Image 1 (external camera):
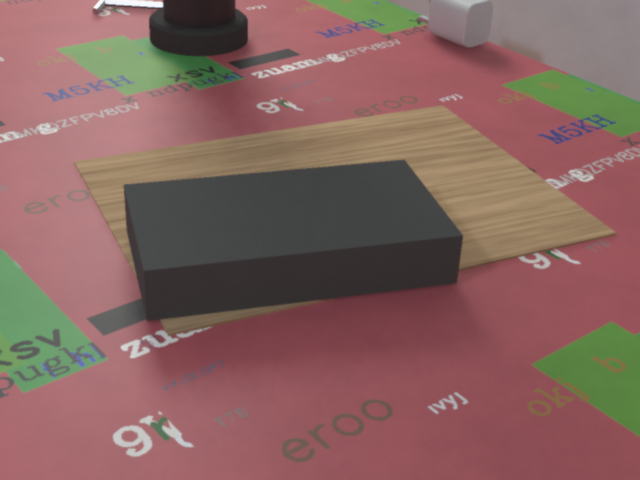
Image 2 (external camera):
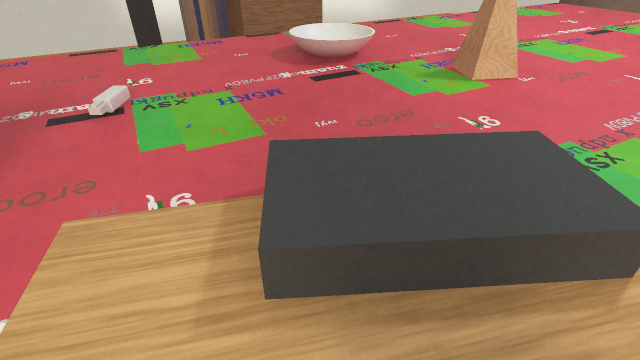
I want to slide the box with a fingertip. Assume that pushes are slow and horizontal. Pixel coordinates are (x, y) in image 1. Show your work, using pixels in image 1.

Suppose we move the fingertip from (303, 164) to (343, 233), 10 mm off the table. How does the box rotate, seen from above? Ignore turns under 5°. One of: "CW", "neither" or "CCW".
Center of mass: (287, 232)
Looking along the push, its line passes 36 mm left of the center of mass.
Pushing on the left turns it clockwise.
Answer: CW
